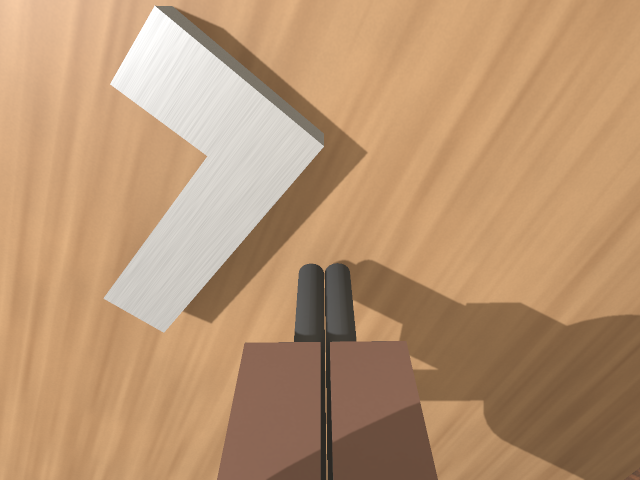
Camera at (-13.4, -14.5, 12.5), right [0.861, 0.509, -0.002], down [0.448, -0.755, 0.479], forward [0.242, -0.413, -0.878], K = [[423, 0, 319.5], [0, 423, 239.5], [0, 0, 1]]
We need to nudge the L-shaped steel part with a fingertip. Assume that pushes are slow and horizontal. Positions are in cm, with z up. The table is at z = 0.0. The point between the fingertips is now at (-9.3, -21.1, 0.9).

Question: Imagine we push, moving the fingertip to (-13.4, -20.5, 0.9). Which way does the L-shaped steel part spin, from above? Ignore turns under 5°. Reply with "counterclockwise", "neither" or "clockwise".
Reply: neither

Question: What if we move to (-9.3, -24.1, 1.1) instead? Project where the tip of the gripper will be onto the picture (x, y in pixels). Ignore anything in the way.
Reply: (281, 340)

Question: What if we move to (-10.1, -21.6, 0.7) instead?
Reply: (298, 273)

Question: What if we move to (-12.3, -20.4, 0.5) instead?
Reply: (252, 214)
